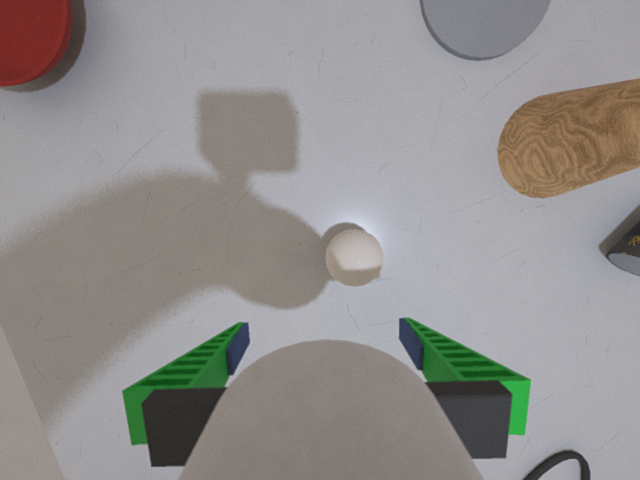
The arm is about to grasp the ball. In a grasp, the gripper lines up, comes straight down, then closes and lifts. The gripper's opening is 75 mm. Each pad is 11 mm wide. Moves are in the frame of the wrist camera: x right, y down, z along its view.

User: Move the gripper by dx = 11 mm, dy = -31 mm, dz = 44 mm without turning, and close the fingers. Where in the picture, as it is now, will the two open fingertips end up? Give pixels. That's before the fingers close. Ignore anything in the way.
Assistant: (284, 262) and (391, 259)

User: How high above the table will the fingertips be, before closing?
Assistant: 23 mm

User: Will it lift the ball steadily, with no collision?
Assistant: Yes.
